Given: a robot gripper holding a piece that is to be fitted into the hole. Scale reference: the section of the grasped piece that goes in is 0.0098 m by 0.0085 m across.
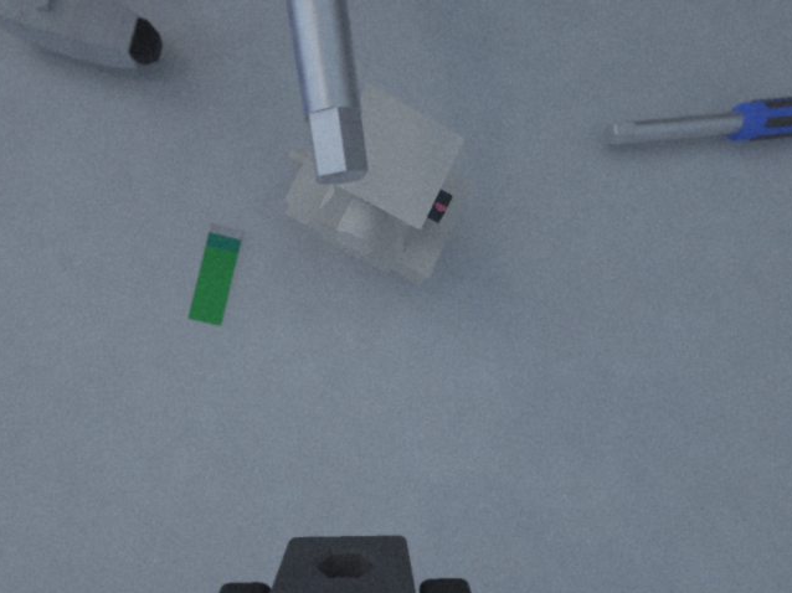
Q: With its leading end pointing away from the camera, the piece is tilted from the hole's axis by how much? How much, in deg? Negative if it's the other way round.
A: +8
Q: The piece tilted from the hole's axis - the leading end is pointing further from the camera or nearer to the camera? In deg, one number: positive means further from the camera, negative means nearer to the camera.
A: +8
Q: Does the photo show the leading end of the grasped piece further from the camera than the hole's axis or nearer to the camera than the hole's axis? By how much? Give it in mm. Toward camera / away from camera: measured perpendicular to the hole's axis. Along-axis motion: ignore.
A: Further, 3 mm
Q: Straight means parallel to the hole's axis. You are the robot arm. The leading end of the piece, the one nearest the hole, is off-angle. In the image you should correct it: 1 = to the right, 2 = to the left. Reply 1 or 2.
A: 2
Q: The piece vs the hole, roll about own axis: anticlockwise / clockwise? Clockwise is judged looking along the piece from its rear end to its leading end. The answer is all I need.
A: Clockwise
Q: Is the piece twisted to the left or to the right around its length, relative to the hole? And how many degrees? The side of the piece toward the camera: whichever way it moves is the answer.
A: Left, 19 degrees
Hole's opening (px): (345, 561)
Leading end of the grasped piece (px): (342, 179)
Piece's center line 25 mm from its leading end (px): (318, 14)
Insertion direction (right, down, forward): [0.00, 1.00, 0.09]
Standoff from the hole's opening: 68 mm
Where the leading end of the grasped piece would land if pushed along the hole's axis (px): (346, 554)
